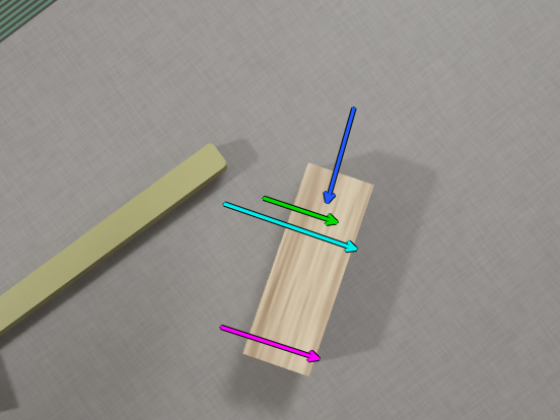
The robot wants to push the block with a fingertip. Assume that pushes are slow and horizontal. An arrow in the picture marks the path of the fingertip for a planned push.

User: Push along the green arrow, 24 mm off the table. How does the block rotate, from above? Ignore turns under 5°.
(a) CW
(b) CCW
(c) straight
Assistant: a

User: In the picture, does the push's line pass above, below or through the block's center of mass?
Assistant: Above it

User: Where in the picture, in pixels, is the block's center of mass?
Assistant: [306, 268]

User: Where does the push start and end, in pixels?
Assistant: From [264, 198] to [335, 222]
